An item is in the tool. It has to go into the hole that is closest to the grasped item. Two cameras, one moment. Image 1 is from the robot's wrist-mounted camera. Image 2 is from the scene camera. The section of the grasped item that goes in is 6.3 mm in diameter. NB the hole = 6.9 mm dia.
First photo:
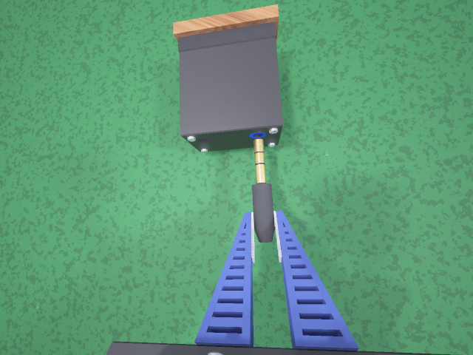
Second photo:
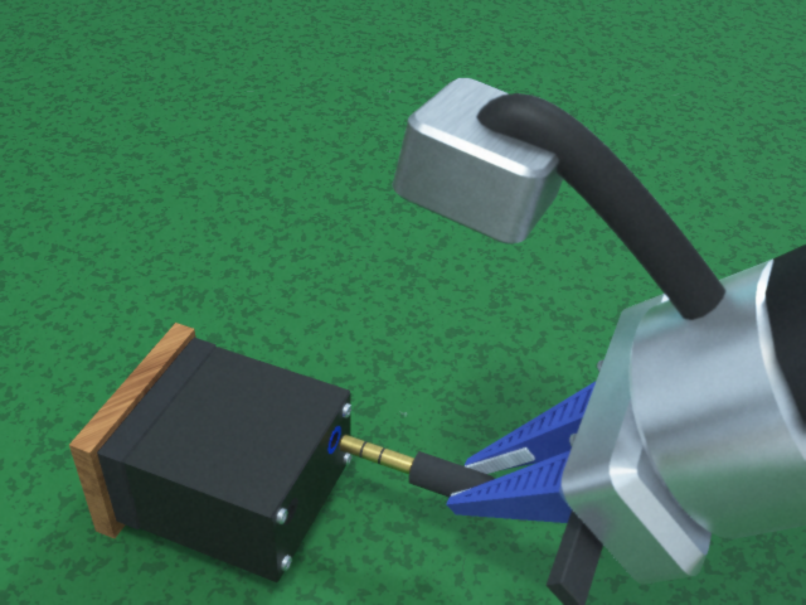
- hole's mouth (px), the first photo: [257, 135]
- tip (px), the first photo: [258, 139]
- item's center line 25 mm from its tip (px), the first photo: [260, 176]
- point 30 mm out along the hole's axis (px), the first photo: [261, 180]
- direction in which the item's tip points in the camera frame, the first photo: [-0.05, -0.99, 0.15]
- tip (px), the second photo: [341, 441]
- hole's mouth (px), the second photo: [334, 440]
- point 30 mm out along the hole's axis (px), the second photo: [407, 465]
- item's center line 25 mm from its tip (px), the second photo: [402, 463]
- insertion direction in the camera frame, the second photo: [-0.92, -0.27, 0.27]
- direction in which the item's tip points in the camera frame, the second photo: [-0.92, -0.27, 0.27]
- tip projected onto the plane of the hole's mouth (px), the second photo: [334, 439]
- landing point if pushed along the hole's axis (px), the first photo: [258, 135]
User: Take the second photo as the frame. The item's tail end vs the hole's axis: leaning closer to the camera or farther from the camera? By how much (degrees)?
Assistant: 0°
